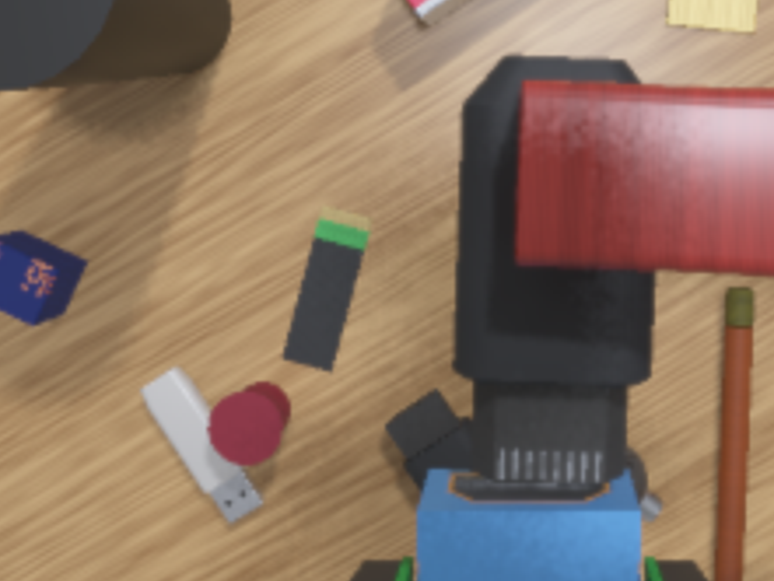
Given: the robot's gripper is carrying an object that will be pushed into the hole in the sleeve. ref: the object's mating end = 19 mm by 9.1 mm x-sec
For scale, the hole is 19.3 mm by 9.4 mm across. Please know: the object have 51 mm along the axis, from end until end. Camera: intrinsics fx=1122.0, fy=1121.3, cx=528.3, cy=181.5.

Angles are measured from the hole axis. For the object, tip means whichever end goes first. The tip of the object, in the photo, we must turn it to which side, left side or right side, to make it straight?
right
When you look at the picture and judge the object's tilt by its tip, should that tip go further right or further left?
The tip should go further right.
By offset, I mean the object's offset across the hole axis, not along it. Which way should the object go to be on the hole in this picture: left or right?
left
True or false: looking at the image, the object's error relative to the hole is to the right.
True
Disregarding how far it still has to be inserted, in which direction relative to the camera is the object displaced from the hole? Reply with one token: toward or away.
toward
